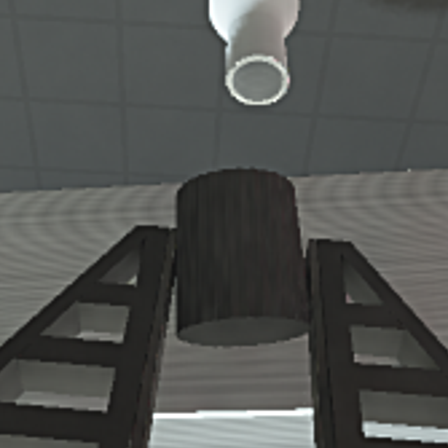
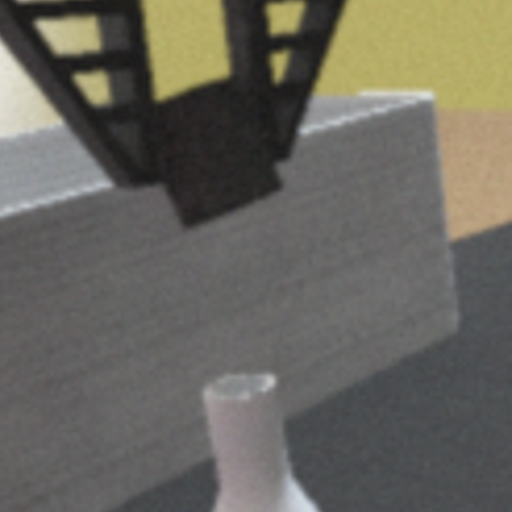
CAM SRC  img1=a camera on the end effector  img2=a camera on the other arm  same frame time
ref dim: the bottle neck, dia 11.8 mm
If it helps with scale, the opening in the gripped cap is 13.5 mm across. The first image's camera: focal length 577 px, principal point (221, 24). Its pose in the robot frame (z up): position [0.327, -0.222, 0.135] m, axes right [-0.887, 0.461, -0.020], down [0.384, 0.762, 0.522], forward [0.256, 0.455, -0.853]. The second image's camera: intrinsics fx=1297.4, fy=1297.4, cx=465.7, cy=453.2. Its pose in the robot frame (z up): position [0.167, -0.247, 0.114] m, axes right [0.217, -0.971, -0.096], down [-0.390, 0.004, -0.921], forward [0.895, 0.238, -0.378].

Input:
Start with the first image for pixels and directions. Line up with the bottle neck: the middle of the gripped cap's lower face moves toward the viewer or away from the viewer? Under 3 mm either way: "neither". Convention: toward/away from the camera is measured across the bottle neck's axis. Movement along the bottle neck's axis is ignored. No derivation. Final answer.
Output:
neither
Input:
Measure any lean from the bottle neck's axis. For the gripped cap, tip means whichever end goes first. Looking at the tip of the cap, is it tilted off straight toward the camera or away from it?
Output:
Toward
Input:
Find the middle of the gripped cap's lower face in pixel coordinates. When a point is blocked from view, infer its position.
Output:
(235, 193)
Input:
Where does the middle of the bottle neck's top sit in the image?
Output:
(257, 81)
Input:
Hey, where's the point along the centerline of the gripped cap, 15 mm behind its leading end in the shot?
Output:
(242, 305)
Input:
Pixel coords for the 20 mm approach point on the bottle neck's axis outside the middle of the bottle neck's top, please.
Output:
(262, 158)
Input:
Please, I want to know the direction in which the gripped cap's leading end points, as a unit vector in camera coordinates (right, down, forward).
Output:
[-0.05, -0.78, 0.63]
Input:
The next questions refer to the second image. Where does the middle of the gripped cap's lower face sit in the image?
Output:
(234, 208)
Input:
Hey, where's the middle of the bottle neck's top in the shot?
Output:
(239, 385)
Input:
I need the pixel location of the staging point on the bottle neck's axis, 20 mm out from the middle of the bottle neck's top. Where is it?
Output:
(218, 266)
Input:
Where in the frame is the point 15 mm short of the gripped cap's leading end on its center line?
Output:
(193, 117)
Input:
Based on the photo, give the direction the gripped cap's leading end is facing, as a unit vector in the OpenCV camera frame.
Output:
[0.39, 0.90, 0.19]
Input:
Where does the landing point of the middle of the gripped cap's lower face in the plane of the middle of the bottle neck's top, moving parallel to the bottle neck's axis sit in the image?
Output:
(262, 378)
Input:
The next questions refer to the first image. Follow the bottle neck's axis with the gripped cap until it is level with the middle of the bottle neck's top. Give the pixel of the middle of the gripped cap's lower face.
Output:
(235, 77)
